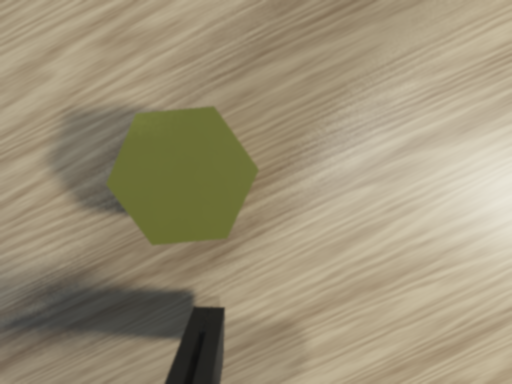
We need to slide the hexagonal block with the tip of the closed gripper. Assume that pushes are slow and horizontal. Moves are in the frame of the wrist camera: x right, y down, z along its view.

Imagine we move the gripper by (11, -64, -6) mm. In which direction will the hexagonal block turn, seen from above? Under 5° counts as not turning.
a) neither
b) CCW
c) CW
b

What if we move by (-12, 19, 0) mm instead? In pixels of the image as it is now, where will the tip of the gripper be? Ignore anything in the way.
(179, 380)
